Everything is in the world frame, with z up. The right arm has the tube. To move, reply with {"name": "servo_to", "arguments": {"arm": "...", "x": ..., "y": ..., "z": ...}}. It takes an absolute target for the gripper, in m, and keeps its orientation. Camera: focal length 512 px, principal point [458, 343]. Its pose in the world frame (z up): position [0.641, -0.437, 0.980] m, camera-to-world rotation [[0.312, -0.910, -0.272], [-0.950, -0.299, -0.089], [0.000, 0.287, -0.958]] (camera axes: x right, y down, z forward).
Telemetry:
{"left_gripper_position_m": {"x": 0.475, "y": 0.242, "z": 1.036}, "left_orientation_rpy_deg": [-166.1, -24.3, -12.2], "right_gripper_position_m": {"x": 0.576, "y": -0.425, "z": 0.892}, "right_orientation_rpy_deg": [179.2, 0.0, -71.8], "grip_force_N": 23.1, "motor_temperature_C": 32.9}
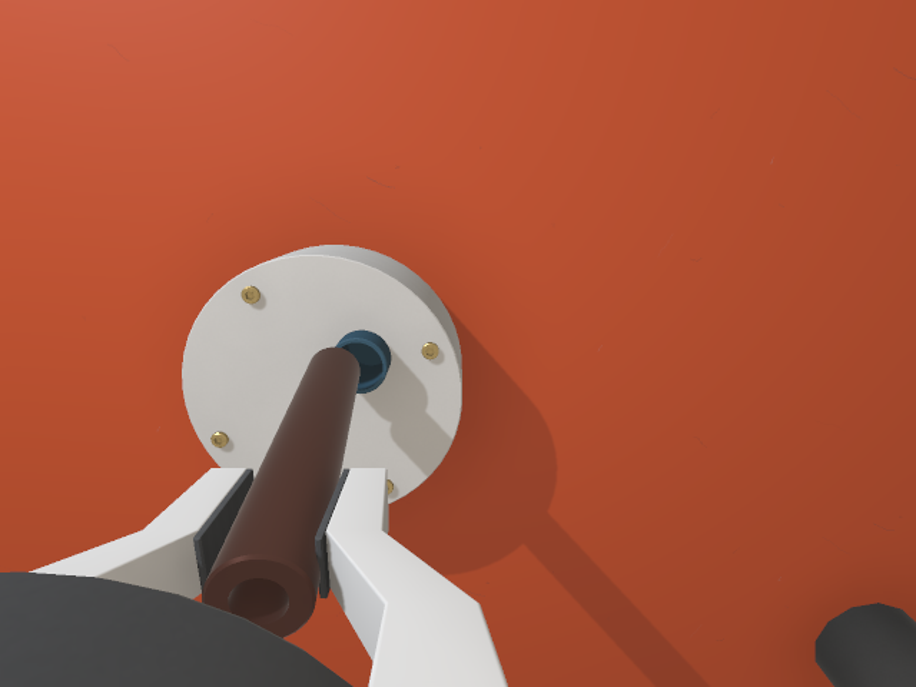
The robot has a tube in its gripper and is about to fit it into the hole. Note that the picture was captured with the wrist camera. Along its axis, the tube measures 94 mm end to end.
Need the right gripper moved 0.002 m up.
{"name": "servo_to", "arguments": {"arm": "right", "x": 0.576, "y": -0.425, "z": 0.894}}
